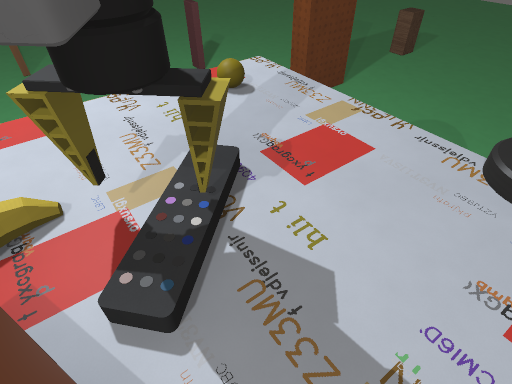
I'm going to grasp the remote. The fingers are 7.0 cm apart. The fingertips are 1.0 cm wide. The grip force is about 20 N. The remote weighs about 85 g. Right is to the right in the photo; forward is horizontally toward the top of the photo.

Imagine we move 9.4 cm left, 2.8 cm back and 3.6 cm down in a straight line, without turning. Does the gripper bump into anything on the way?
Yes.
